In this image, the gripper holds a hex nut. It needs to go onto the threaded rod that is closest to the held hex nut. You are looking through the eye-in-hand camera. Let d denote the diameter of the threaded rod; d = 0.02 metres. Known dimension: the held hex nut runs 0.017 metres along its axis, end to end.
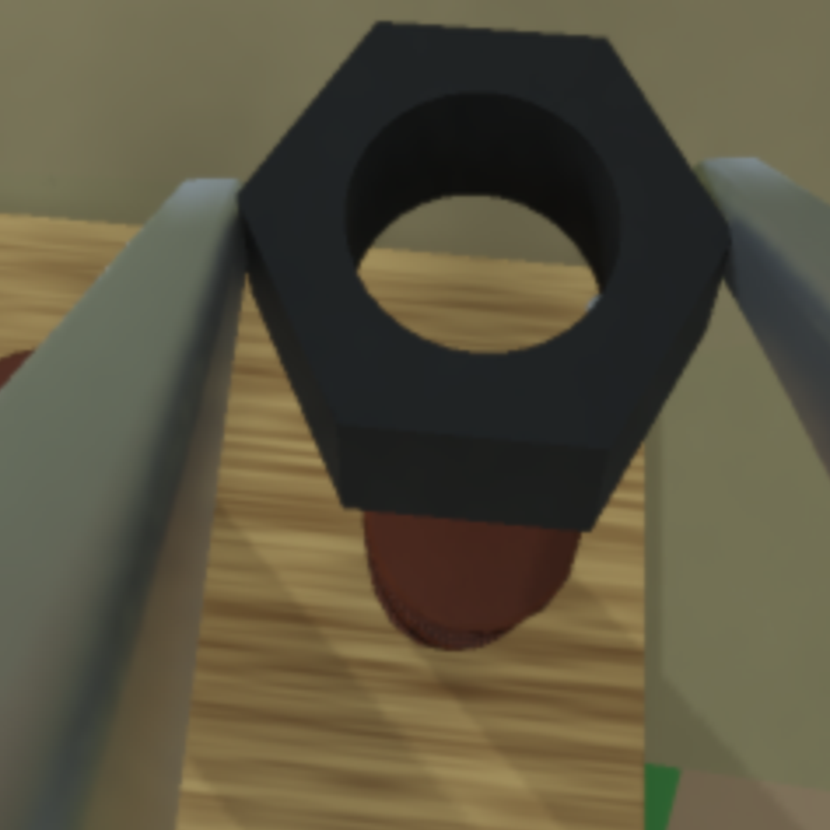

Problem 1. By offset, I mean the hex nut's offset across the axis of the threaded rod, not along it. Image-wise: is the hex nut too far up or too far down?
Too far up
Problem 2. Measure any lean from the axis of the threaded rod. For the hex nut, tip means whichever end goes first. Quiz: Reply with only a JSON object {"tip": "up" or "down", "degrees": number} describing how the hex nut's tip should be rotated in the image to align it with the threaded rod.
{"tip": "up", "degrees": 13}
